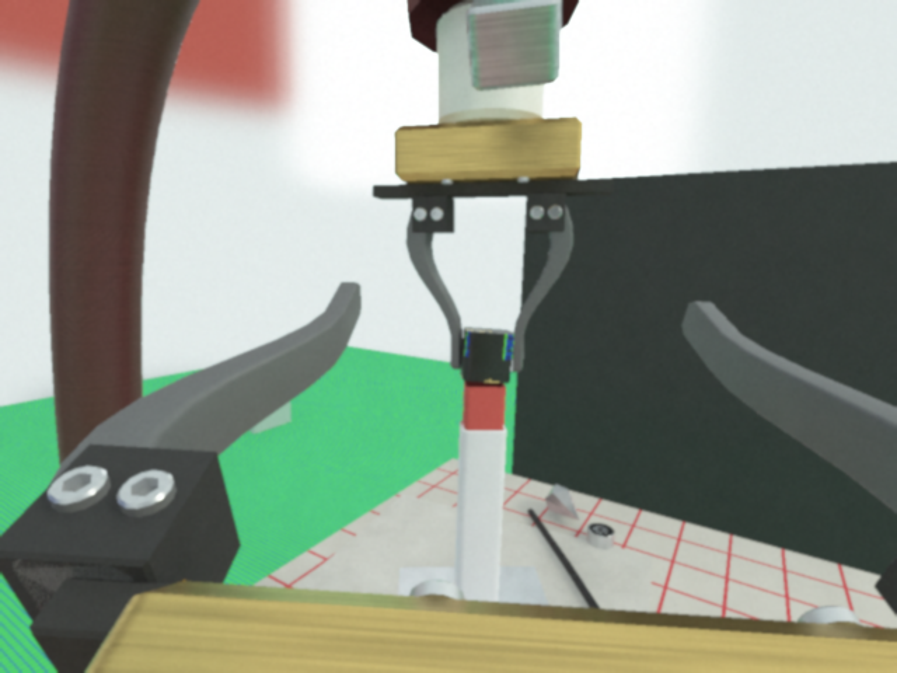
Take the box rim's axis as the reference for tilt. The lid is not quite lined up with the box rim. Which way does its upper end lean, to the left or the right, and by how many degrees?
To the right, 3°

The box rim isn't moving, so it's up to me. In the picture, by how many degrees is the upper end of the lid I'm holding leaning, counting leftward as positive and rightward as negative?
-3°
